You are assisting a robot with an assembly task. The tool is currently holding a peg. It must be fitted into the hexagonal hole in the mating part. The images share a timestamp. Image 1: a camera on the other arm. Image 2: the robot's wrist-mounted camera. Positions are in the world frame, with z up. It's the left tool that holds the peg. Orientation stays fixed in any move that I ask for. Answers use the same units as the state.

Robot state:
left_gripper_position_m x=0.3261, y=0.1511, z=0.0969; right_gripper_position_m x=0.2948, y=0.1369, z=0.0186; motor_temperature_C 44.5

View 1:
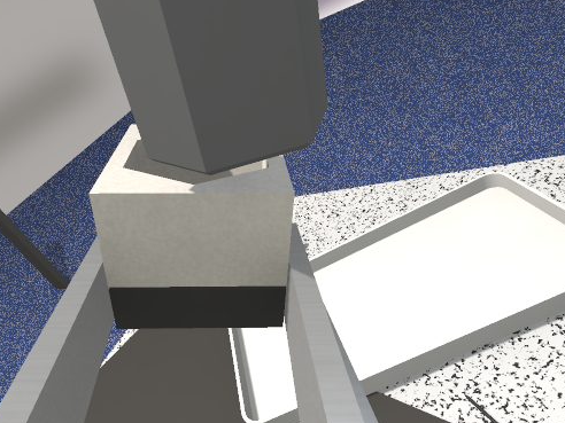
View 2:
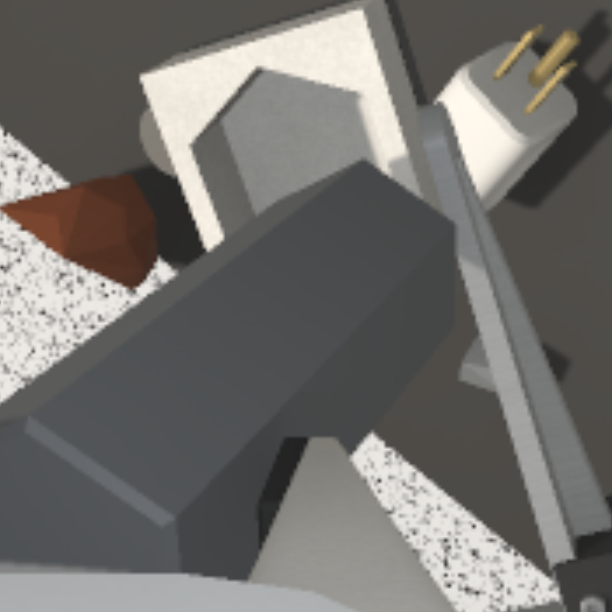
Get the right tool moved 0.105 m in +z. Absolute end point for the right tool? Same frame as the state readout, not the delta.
x=0.2948, y=0.1369, z=0.1236
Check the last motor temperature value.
44.5 C
